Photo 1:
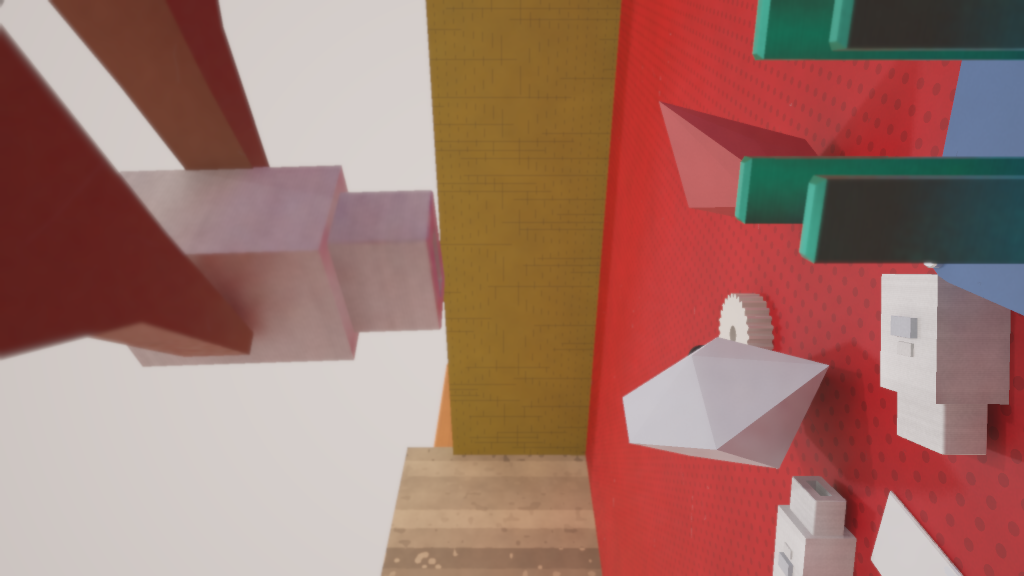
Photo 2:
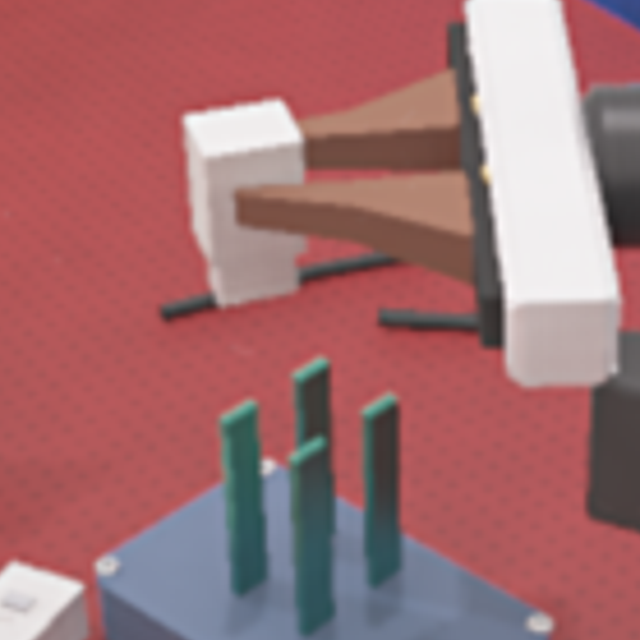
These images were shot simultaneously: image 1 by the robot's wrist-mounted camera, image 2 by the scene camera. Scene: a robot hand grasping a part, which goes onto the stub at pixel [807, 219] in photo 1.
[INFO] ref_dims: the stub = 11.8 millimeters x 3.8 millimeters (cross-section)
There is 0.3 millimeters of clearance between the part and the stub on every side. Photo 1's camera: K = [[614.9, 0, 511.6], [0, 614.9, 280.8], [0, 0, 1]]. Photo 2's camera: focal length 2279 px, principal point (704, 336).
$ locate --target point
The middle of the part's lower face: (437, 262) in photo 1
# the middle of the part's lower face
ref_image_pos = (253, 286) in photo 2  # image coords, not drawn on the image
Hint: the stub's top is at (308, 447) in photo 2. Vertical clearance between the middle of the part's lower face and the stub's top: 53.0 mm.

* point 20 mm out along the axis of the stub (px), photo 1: (664, 219)
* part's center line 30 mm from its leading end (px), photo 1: (245, 267)
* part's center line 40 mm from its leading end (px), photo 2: (244, 155)
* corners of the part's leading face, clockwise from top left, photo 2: (209, 281), (284, 267), (297, 291), (221, 306)
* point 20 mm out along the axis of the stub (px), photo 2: (305, 388)
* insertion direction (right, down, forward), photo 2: [-0.06, 0.83, 0.56]
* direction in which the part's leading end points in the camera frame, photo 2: [-0.06, 0.81, 0.59]
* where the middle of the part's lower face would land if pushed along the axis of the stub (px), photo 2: (263, 449)
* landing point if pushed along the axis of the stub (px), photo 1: (775, 262)
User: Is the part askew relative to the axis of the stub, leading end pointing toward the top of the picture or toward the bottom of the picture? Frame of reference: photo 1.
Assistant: up
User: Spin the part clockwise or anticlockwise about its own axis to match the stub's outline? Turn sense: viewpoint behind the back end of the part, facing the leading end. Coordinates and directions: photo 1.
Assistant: anticlockwise
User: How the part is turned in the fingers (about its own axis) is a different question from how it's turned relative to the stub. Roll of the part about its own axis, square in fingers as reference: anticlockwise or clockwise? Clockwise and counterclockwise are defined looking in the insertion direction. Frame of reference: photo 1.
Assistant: anticlockwise
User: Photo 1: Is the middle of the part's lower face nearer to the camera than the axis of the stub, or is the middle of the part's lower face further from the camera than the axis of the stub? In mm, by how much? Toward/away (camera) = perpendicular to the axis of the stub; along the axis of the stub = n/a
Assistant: further, 10.1 mm
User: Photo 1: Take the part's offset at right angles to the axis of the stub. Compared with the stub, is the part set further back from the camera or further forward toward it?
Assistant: Further back
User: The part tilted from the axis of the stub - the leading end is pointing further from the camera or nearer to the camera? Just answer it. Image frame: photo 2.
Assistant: further
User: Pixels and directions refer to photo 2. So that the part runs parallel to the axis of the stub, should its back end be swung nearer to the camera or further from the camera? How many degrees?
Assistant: further, 2 degrees
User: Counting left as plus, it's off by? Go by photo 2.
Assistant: 12.0 mm
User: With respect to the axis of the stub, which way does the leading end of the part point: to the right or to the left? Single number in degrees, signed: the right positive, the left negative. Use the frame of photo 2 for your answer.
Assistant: 0
